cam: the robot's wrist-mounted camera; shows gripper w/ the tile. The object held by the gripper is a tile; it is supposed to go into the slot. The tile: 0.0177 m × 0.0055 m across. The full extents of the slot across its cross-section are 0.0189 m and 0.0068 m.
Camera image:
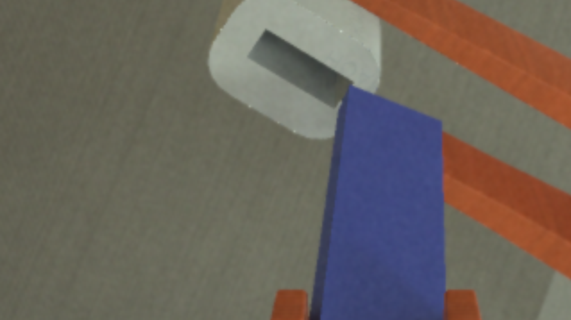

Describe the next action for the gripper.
Tilt the tile's tail end 2° right, pivoting on its tip. Roll it 11° clockwise, as seen from its tail end. Shift the tile 16.4 mm left and 3.7 mm to the near side. Then slide it straight in.

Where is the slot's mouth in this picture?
(300, 69)

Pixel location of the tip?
(389, 115)

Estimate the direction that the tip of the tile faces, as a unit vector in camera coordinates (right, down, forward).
[0.03, -0.55, 0.83]

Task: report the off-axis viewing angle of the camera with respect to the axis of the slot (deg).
27

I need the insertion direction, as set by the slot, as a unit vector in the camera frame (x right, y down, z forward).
[-0.01, -0.57, 0.82]

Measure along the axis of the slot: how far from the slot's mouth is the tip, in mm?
8.7 mm

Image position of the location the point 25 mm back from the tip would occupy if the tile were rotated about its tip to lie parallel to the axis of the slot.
(391, 190)

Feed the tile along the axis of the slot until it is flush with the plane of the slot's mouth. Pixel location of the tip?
(389, 92)

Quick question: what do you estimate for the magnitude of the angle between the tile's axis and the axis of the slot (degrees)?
2
